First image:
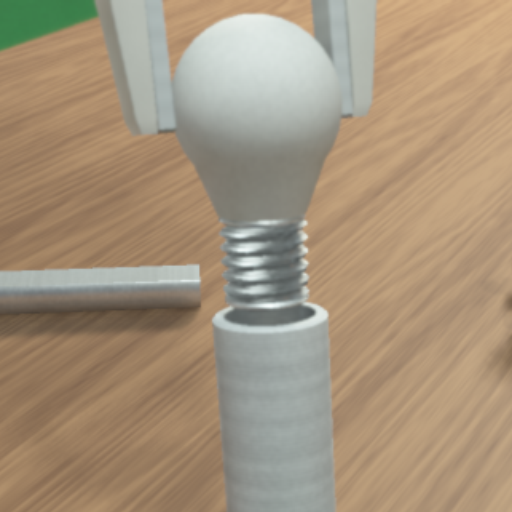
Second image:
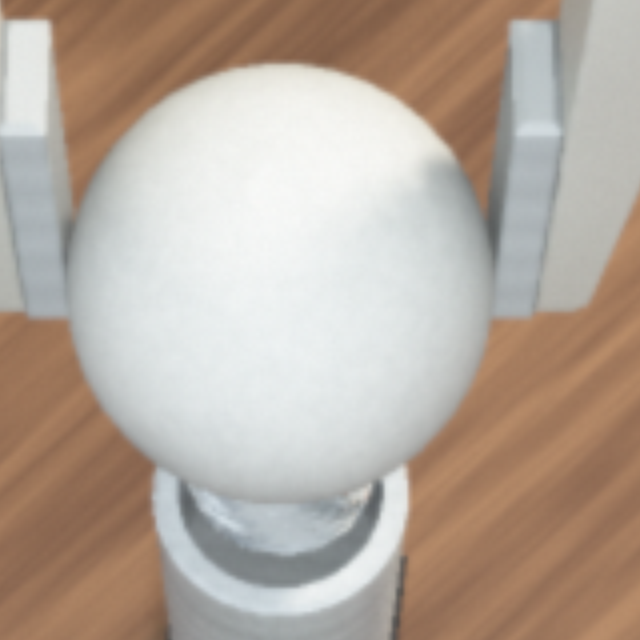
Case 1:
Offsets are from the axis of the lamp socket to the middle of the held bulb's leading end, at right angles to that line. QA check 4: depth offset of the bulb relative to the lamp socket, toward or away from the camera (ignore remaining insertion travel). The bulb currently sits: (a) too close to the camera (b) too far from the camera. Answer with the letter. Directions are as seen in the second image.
b
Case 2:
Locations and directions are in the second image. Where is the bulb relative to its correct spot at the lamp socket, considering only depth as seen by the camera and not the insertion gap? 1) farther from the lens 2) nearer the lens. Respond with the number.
1
